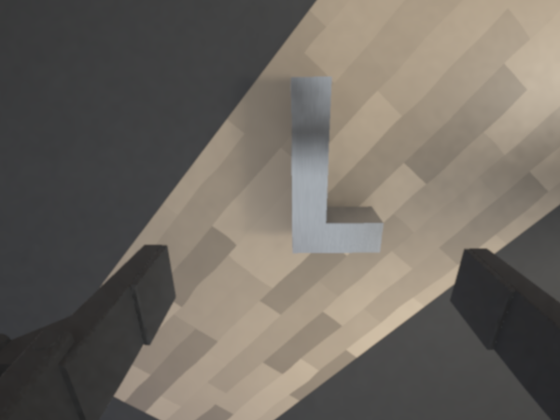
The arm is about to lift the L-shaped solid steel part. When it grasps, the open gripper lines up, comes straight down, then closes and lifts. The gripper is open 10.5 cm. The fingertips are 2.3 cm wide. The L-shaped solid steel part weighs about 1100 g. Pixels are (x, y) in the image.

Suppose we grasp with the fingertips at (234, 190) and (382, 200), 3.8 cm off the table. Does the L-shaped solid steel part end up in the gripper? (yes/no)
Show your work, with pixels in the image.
Way in: clear.
Between the pads: nothing. They close 0.4 cm short of it.
Answer: no
